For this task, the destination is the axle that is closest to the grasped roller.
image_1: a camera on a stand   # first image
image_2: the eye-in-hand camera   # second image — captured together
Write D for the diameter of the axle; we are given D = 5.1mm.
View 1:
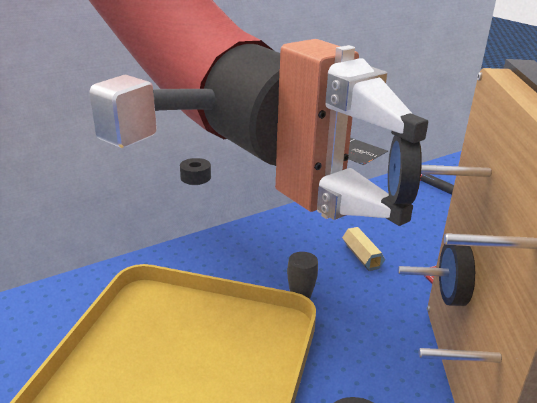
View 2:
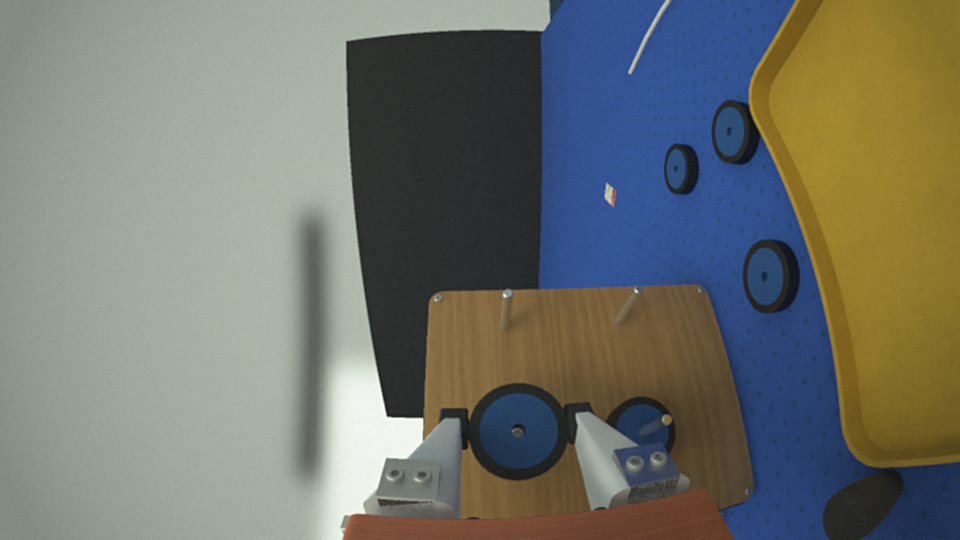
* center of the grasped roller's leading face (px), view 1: [412, 169]
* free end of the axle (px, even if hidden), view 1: [416, 169]
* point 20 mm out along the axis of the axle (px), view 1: [379, 167]
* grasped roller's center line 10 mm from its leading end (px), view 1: [394, 168]
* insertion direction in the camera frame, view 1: [1.00, 0.05, -0.04]
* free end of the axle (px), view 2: [516, 435]
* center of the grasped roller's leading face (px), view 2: [517, 434]
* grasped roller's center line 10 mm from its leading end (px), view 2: [519, 430]
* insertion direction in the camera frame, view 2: [0.01, 0.56, 0.83]
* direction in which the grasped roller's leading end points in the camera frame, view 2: [0.01, 0.56, 0.83]
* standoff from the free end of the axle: 1.8 mm
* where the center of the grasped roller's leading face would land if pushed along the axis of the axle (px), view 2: [516, 435]
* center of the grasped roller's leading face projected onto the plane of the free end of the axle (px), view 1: [416, 169]
